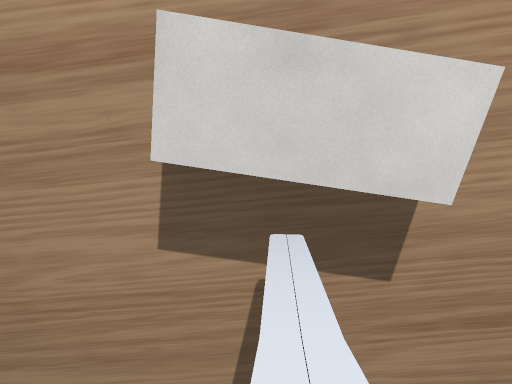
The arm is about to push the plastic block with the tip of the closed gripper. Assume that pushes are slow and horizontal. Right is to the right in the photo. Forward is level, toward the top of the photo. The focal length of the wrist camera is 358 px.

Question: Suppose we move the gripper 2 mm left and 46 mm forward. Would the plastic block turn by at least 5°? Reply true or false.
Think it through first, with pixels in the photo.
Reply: The push goes from (286, 238) to (283, 127).
In the photo, it goes mostly up.
The center of mass is at (312, 109).
The push's line passes left of the center of mass.
Pushing up, left of the center of mass, turns it clockwise.
Answer: true

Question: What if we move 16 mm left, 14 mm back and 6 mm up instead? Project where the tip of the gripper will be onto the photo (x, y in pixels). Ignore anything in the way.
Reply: (247, 275)
